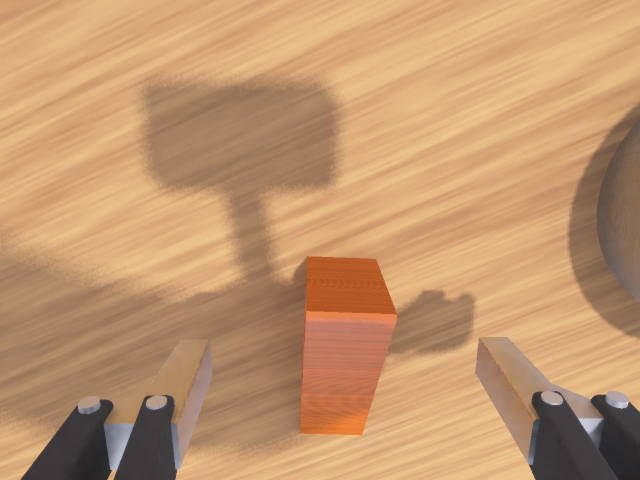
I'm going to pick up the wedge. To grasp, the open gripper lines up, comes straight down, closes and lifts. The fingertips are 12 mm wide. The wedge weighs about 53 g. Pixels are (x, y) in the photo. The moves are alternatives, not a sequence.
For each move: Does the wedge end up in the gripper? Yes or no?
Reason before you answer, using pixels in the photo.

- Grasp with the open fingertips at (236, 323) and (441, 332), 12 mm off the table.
Way in: clear.
The fingers overlap it by 28 mm from their tips.
Width at the pads: 26 mm
Once gripped, the pads press on it head-on.
Weight: about 53 g
Center of mass: (339, 343), 4 mm horizontally from the middle of where it's gripped
The pads can hold that.
Answer: Yes

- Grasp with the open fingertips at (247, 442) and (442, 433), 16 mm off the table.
Way in: clear.
Between the pads: nothing. They close 4 mm short of it.
Answer: No

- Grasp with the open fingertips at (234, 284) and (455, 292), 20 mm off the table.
Way in: clear.
The fingers overlap it by 29 mm from their tips.
Width at the pads: 26 mm
Once gripped, the pads press on it head-on.
Weight: about 53 g
Center of mass: (339, 343), 25 mm horizontally from the middle of where it's gripped
The pads can hold that.
Answer: Yes
